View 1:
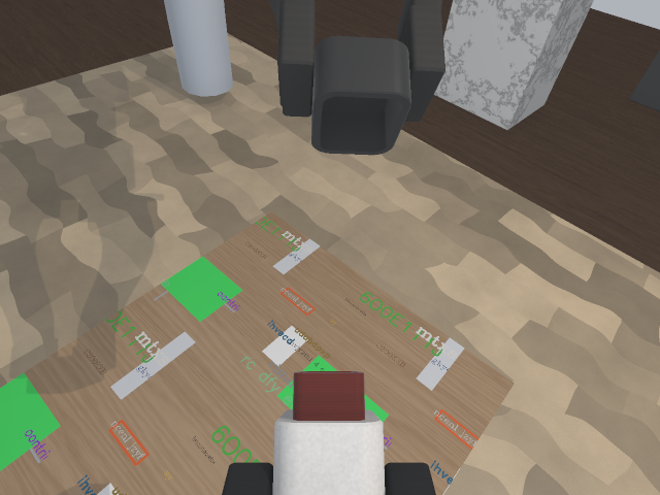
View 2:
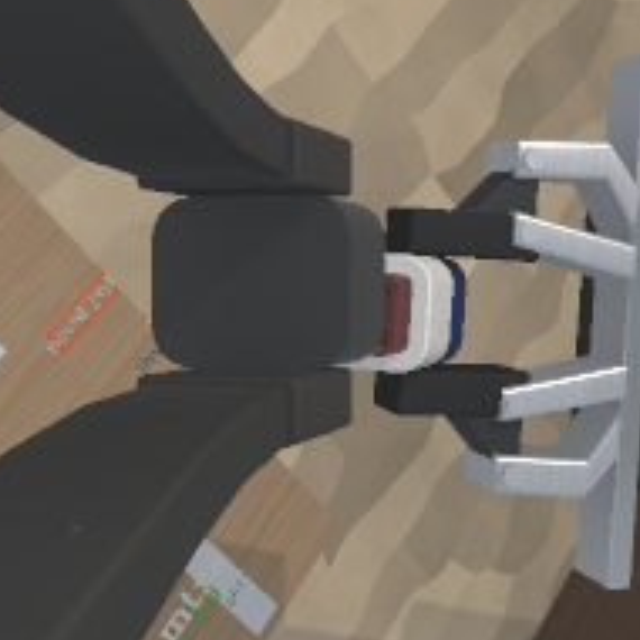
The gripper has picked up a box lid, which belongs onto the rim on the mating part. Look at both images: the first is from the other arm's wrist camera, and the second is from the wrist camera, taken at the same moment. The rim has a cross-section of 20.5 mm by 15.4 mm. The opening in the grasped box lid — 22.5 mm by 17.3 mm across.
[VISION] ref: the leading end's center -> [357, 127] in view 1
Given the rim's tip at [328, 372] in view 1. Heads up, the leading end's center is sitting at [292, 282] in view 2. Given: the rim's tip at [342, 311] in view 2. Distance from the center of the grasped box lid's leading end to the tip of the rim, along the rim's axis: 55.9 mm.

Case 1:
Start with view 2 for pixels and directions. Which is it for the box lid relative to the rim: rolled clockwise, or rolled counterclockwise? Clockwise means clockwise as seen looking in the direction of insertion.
Counterclockwise
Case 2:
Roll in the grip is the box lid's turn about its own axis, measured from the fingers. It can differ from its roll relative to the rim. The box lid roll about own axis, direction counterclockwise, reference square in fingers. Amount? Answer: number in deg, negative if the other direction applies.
0
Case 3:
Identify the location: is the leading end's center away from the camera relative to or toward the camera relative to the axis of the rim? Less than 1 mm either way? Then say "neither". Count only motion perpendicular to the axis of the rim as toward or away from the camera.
Toward
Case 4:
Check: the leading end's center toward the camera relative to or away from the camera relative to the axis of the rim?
Toward
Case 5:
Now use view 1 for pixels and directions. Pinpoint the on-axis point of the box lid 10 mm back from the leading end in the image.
[356, 90]
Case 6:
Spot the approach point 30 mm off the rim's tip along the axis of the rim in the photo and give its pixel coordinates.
[328, 249]
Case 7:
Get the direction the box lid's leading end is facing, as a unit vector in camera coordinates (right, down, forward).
[0.00, 0.97, -0.24]
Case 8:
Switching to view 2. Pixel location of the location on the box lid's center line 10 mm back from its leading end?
[260, 282]
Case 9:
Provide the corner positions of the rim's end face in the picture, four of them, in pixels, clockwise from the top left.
[294, 266], [397, 274], [392, 357], [288, 348]
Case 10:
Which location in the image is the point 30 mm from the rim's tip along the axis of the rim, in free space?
[274, 317]
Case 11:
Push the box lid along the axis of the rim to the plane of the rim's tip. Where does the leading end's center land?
[416, 281]
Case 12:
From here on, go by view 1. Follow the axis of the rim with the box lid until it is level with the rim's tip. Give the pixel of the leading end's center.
[361, 373]
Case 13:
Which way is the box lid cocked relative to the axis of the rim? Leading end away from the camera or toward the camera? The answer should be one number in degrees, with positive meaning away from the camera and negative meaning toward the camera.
0
